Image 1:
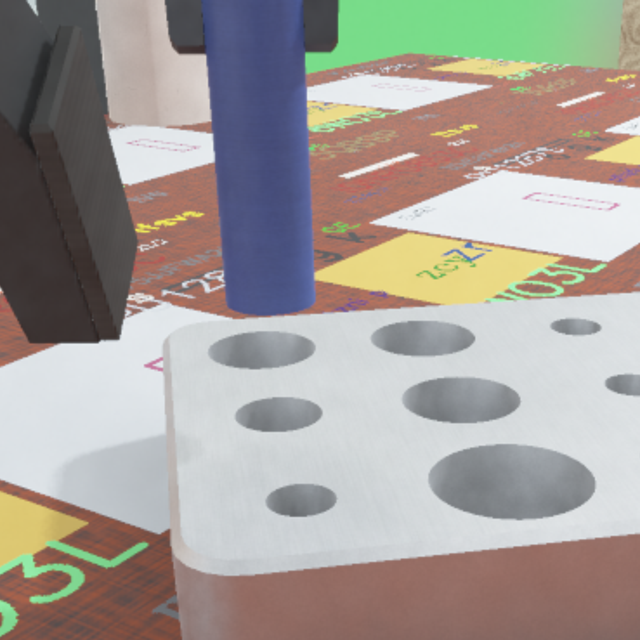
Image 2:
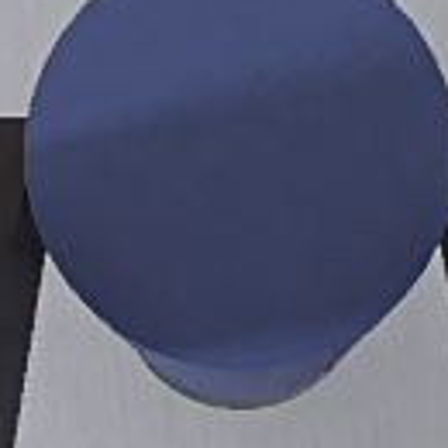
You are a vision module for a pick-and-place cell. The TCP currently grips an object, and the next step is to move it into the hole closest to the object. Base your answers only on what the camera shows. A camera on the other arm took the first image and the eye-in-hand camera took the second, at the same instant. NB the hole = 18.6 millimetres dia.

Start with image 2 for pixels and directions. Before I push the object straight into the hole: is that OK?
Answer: Yes. It's lined up and straight, so slide it straight in.
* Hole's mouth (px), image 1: [278, 414]
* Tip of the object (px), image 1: [271, 301]
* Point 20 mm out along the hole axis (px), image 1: [273, 323]
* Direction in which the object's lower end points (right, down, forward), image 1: [0.00, 0.88, 0.47]
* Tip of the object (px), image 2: [243, 262]
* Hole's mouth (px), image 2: [241, 286]
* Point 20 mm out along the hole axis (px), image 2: [240, 267]
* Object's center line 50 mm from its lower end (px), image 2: [241, 180]
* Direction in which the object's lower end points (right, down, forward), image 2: [0.00, 0.12, 0.99]
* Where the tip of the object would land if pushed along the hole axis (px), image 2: [243, 287]
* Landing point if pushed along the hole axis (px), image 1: [277, 414]

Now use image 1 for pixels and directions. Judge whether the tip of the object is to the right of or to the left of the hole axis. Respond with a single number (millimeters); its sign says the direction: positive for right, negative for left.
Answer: -0.2

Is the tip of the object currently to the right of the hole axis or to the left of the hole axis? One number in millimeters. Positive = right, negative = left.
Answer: -0.2
